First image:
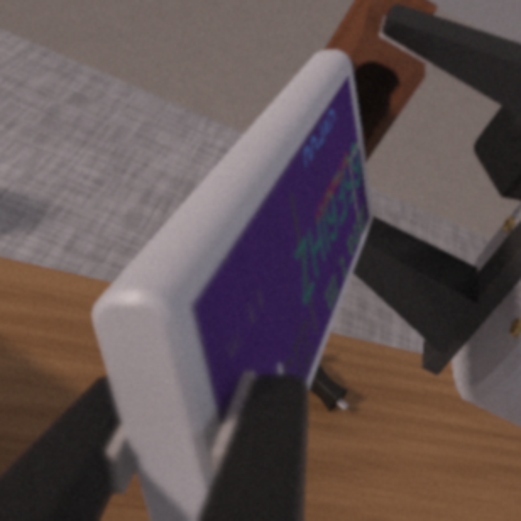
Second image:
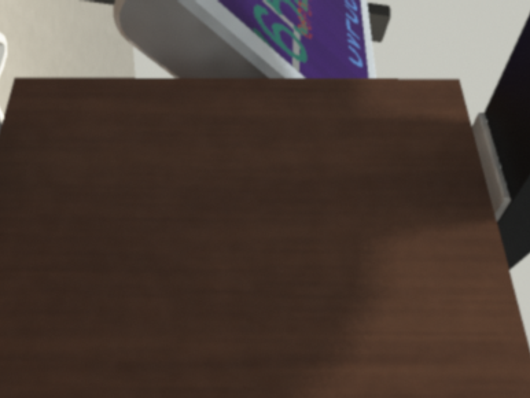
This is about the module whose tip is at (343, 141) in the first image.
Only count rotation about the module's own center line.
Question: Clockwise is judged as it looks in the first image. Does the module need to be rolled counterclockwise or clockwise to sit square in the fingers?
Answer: clockwise
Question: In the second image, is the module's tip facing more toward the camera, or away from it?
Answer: toward
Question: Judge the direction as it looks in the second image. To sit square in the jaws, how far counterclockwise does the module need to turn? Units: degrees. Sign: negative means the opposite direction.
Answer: 6
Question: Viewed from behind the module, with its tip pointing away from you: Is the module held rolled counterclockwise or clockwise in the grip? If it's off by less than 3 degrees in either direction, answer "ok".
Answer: counterclockwise
